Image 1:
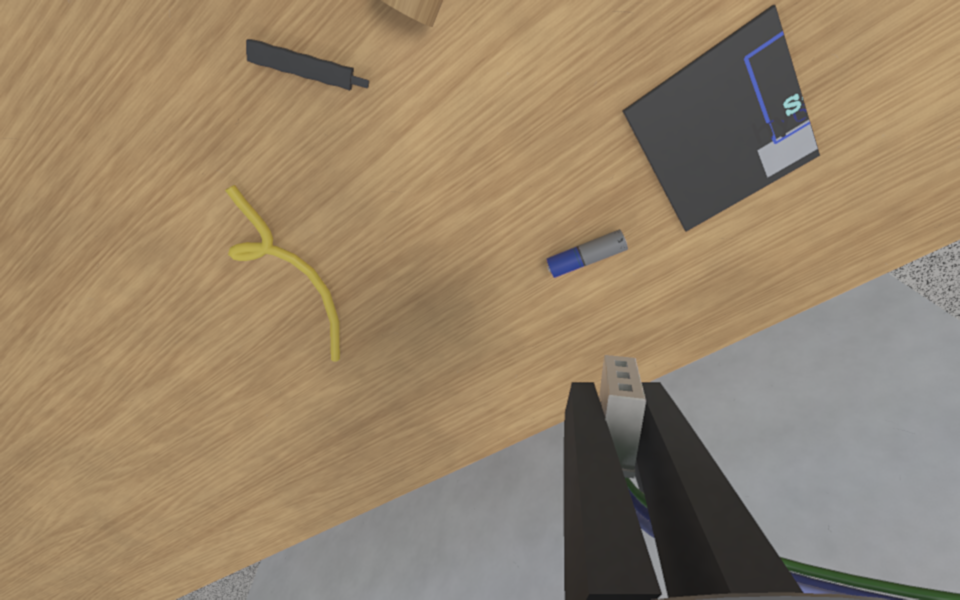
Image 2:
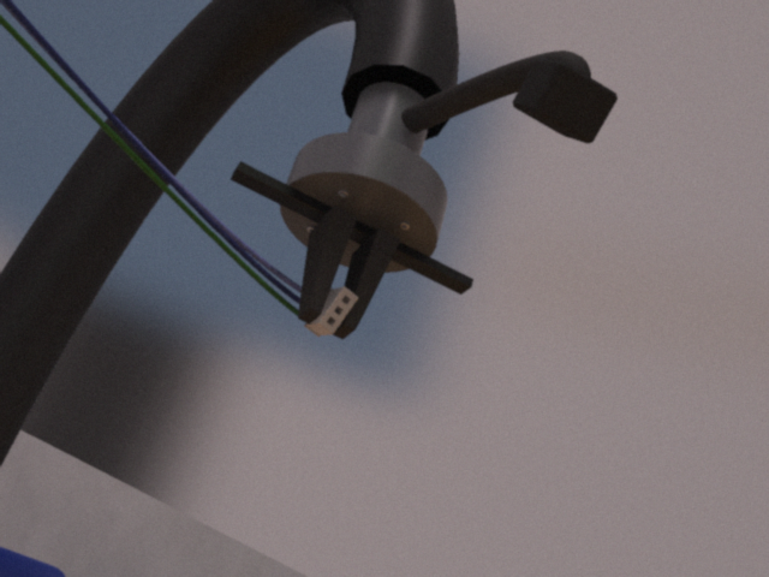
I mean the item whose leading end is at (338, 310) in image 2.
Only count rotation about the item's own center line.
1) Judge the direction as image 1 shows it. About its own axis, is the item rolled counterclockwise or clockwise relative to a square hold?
clockwise
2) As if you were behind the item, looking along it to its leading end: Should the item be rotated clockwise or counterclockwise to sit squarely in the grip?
clockwise
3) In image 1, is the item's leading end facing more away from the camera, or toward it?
toward
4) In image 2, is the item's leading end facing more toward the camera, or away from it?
toward
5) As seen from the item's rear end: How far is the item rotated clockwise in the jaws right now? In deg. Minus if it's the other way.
-12
